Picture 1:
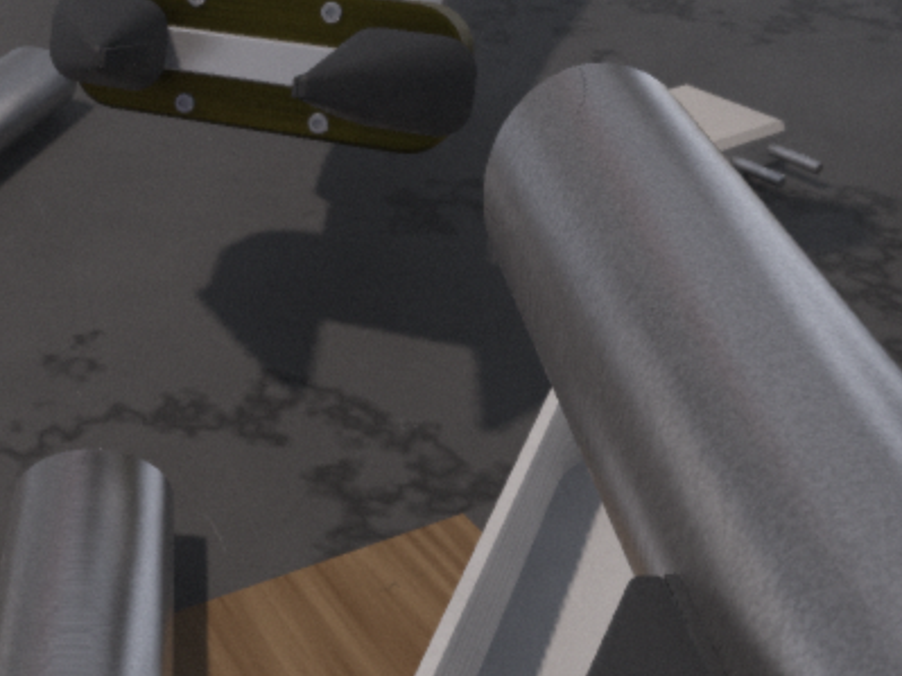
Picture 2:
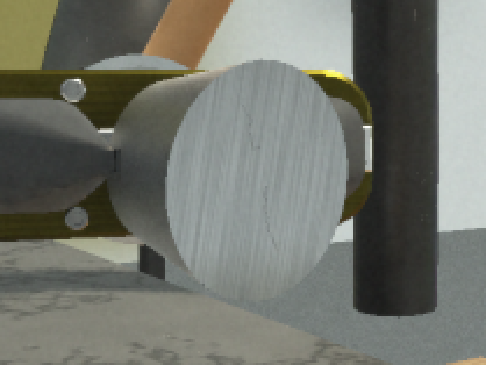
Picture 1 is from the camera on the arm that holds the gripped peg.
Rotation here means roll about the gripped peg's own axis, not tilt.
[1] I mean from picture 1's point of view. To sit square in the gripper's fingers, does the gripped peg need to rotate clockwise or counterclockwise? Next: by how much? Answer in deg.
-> Clockwise, 10°
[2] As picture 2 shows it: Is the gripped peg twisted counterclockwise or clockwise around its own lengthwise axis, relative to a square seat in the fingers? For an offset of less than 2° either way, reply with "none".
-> Clockwise
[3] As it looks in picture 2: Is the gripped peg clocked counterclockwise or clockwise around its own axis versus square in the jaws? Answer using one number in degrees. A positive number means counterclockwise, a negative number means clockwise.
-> -10
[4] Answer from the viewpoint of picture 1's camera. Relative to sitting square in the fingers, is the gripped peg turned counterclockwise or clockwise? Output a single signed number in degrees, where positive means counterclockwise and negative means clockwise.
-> 10
